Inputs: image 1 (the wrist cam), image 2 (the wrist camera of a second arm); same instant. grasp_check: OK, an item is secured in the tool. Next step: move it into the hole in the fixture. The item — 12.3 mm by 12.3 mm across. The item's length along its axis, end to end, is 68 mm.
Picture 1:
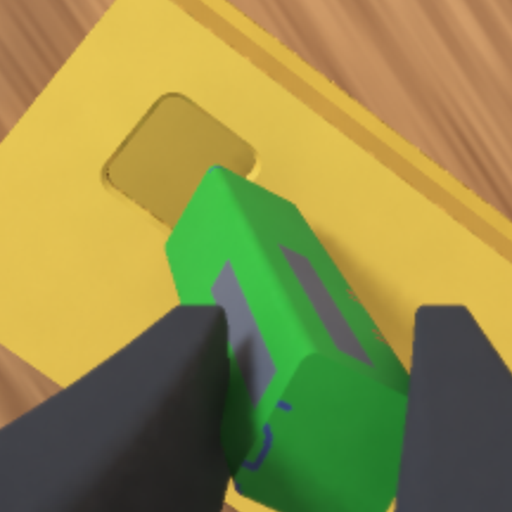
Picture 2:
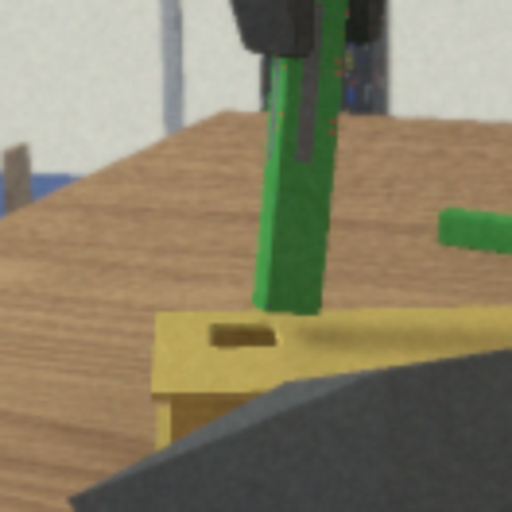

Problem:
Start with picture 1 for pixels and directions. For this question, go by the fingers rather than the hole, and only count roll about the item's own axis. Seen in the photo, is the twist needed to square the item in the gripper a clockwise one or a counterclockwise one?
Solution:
It's a counterclockwise twist.
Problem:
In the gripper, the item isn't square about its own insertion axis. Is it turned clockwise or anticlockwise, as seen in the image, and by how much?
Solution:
clockwise, 30.8°
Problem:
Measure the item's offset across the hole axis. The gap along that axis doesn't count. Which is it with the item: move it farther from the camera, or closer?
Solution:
Move it closer to the camera, 4 mm.
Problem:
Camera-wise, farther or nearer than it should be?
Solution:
Farther
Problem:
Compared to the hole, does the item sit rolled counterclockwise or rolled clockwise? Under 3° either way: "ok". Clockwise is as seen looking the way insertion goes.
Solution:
counterclockwise
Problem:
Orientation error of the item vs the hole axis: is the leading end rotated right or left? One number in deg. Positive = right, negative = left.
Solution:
-9.0
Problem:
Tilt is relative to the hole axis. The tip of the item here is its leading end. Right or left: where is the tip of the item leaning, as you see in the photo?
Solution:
left
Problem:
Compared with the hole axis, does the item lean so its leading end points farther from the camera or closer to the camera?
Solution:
farther
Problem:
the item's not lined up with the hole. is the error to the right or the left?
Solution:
to the right
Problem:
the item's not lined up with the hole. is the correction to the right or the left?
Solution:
to the left
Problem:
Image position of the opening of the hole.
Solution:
(181,169)
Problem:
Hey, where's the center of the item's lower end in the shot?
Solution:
(231,229)
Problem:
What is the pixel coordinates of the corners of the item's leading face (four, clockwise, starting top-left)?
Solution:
(212,161), (301,207), (250,296), (160,251)
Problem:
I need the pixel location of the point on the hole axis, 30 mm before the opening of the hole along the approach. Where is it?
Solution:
(154,250)
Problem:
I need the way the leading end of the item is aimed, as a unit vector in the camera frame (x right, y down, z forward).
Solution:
[-0.26, -0.12, 0.96]
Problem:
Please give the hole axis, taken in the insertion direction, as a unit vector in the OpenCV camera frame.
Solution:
[-0.08, -0.18, 0.98]
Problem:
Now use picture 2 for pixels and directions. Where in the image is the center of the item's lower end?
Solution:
(285,309)
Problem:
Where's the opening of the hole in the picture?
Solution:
(244,334)
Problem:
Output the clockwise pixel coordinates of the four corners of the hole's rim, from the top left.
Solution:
(210,324), (274,323), (280,345), (212,346)
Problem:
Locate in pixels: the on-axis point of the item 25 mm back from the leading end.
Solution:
(297,191)
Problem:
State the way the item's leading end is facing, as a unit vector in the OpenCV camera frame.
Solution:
[-0.07, 0.99, 0.13]
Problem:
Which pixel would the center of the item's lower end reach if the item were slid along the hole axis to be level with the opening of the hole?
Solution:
(285,334)
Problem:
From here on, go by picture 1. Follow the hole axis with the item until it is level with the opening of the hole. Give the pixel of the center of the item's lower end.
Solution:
(234,214)
